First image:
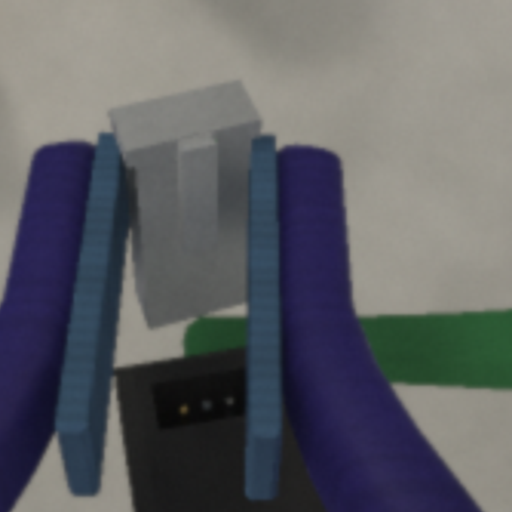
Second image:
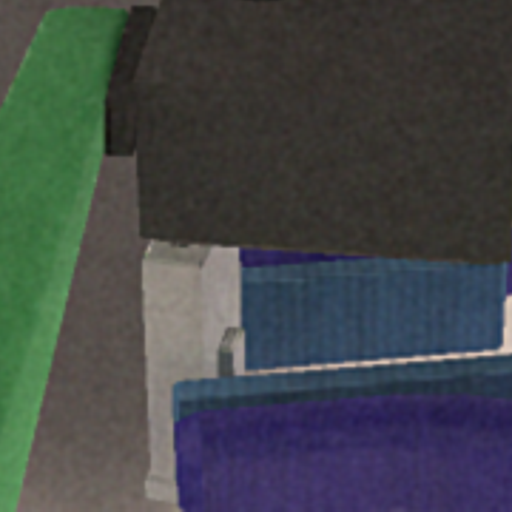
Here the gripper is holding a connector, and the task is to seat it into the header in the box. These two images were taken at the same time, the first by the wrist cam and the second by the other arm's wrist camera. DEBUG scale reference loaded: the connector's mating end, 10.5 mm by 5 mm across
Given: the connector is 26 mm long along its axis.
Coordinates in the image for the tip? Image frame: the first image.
(191, 299)
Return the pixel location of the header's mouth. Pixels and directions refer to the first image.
(206, 397)
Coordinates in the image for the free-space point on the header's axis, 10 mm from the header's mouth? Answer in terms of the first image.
(205, 342)
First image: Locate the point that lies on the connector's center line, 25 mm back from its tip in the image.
(185, 121)
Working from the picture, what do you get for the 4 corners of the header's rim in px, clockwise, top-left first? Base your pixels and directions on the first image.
(150, 384), (252, 366), (264, 411), (158, 430)
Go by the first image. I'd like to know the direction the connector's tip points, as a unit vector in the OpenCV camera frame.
[0.00, 0.69, 0.72]
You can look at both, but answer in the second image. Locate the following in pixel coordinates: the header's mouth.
(264, 142)
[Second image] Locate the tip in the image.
(191, 222)
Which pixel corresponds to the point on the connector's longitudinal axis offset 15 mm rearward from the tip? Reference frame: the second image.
(195, 360)
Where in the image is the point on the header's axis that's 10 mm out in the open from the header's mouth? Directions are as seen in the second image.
(266, 240)
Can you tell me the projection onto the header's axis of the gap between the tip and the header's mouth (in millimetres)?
9.0 mm
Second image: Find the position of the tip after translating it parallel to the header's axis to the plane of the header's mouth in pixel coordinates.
(188, 134)
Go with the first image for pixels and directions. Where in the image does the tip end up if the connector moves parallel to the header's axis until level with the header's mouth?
(192, 349)
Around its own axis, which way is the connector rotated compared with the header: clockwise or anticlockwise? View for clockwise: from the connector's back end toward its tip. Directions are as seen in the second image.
anticlockwise
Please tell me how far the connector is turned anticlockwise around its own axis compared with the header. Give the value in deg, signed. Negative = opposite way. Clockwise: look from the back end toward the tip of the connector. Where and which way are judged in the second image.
7.7
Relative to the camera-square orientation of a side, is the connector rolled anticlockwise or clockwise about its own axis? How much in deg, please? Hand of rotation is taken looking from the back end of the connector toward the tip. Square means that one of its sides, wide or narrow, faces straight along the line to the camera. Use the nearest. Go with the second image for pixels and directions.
anticlockwise, 18.7°
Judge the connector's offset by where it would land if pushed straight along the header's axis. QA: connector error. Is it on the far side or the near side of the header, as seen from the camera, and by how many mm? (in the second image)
Far side, 1.5 mm
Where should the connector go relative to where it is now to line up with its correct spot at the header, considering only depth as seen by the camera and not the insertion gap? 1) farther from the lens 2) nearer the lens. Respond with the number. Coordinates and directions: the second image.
2
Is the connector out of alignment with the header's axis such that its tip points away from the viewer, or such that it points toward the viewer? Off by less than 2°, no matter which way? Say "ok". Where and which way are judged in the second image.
ok
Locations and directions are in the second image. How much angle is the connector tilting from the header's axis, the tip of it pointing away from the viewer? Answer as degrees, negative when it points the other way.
-0.1
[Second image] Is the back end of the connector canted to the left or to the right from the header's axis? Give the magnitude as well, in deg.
left, 0.3°
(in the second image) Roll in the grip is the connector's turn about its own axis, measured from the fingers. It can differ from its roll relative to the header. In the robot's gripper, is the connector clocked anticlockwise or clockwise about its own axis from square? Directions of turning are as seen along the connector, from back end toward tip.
anticlockwise
